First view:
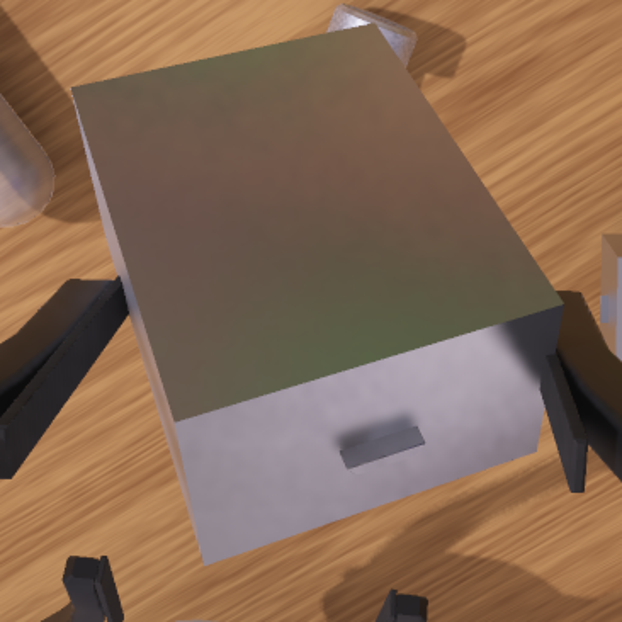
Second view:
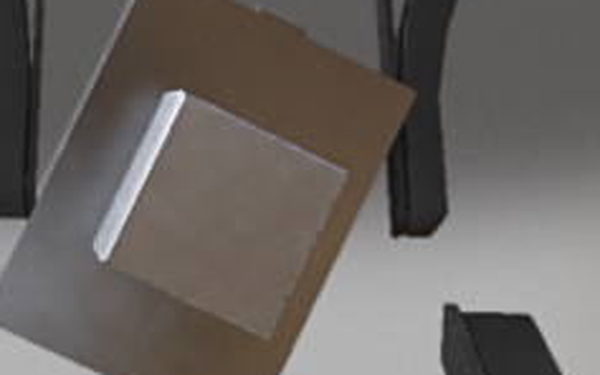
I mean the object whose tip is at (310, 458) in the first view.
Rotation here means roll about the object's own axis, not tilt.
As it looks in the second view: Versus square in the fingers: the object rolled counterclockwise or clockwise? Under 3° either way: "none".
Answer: Clockwise
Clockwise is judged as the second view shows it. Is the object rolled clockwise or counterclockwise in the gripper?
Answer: Clockwise
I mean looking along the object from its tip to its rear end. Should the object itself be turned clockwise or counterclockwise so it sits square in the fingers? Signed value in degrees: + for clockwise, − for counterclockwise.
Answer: -22.8
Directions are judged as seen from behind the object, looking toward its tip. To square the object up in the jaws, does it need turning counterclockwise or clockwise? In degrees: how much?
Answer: Clockwise, 22.8°
